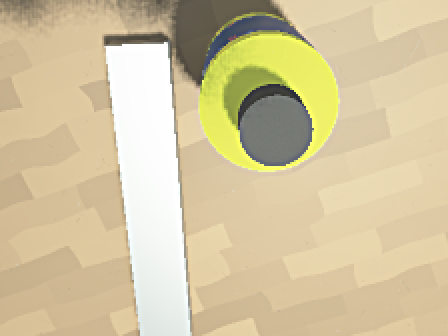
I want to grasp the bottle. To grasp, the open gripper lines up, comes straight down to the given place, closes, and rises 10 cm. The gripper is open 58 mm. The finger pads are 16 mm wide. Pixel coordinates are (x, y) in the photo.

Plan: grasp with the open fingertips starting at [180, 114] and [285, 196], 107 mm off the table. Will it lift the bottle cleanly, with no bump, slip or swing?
No.
